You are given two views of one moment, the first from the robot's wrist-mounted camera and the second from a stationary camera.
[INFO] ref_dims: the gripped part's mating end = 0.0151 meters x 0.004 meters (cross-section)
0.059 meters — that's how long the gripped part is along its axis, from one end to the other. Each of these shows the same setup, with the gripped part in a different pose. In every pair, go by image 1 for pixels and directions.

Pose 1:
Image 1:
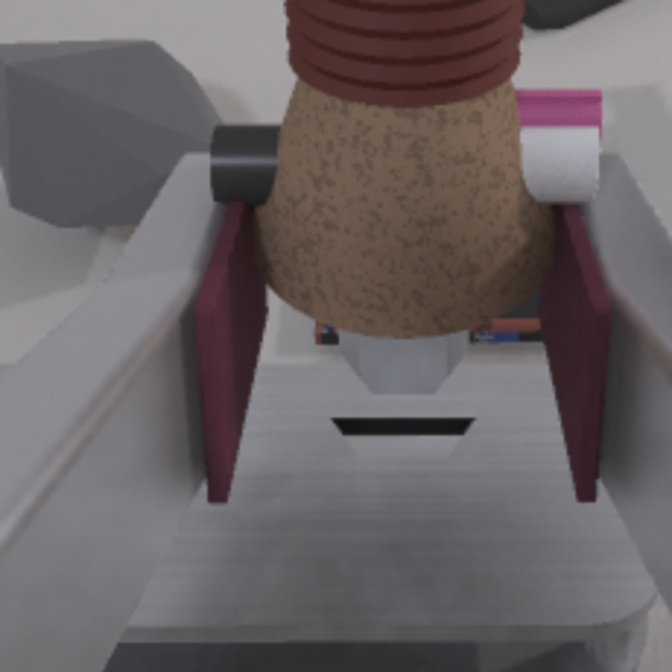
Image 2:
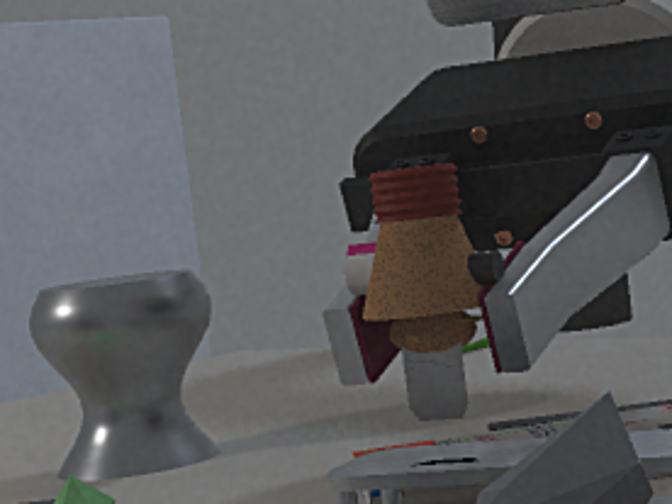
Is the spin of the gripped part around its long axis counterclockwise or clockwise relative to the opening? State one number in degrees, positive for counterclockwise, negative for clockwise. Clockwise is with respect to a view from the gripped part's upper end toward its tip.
0
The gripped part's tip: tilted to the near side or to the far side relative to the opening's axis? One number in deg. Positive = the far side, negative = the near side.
0
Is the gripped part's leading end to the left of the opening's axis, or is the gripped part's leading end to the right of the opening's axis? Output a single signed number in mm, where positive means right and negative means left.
0
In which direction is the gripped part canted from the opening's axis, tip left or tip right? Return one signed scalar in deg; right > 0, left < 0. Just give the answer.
0
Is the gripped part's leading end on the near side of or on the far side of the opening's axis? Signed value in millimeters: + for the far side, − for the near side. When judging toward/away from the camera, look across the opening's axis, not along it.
0
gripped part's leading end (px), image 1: [403, 384]
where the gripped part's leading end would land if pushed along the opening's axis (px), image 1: [403, 437]
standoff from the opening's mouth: 10 mm

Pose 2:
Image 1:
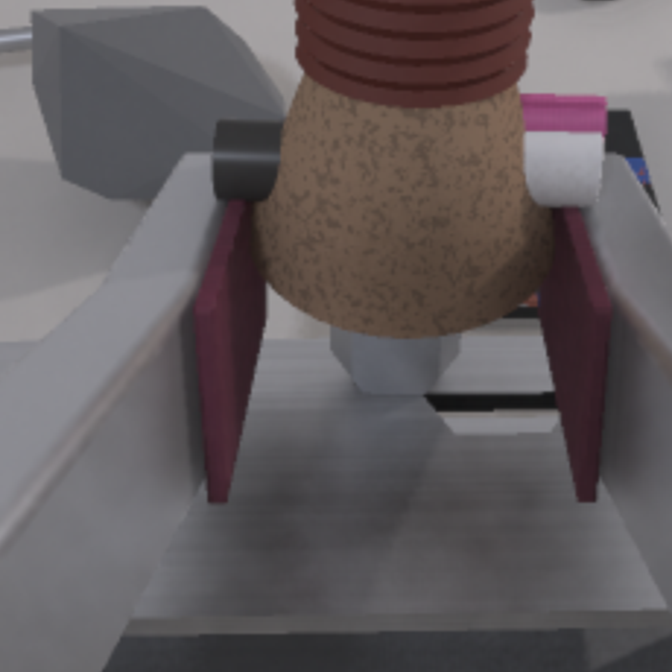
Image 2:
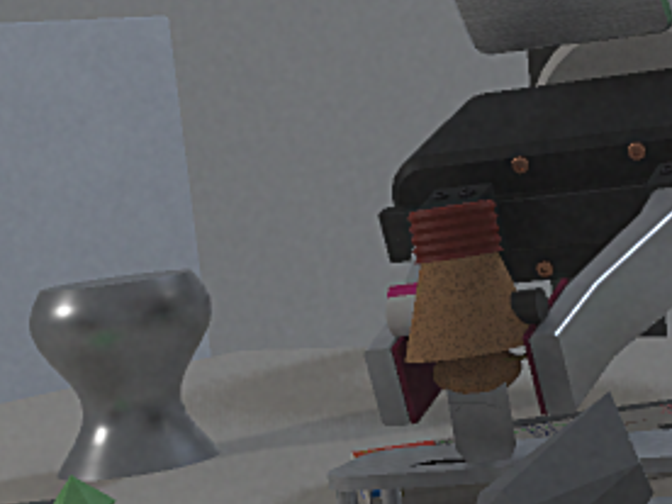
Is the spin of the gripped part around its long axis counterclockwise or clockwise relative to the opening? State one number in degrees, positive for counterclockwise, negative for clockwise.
-1
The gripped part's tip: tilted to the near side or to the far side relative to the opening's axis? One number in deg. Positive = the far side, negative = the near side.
0
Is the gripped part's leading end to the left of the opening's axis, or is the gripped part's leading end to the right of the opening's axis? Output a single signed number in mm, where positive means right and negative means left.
-13
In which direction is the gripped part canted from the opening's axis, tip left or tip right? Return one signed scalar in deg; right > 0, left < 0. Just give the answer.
-2
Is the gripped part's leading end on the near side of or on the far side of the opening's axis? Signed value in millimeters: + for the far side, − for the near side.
3
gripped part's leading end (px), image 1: [394, 384]
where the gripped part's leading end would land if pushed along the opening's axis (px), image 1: [394, 386]
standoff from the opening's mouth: 0 mm

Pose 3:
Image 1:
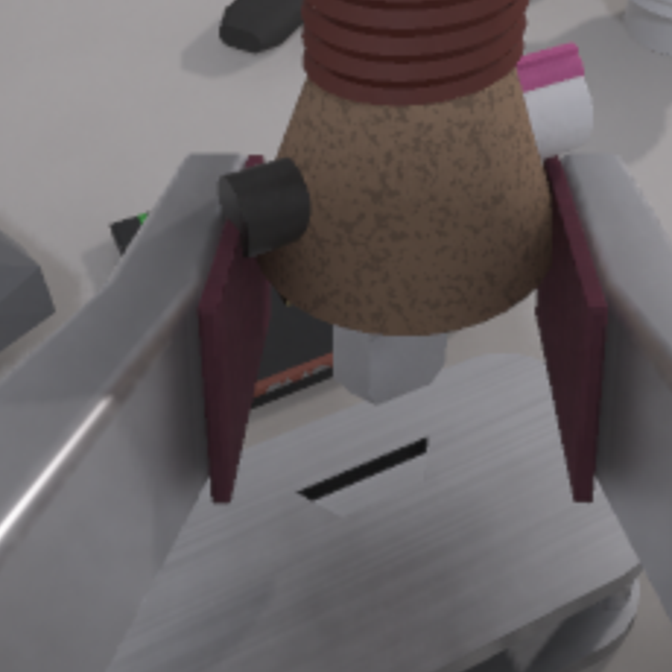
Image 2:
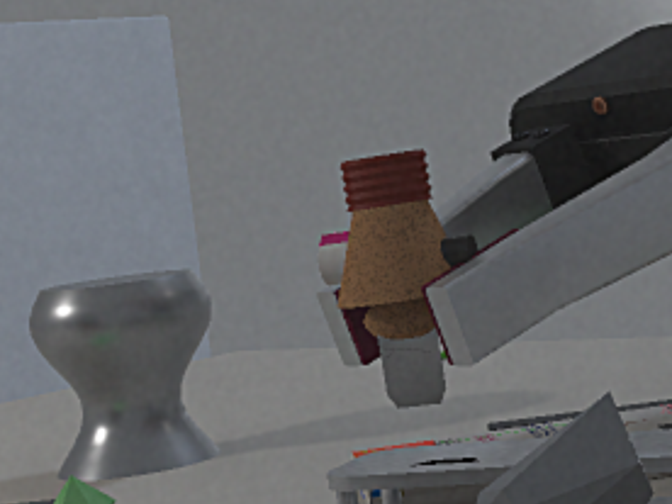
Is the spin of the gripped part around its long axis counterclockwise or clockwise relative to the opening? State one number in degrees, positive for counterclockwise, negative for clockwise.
1
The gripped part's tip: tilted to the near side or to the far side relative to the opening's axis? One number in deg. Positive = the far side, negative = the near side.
-1
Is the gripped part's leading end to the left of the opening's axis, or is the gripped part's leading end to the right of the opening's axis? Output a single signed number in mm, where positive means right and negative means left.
3
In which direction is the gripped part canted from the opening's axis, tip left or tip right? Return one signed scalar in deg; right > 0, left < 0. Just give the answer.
-2
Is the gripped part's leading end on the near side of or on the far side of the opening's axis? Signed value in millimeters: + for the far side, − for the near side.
3
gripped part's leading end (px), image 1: [398, 385]
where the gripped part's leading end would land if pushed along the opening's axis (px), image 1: [398, 457]
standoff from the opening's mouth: 14 mm
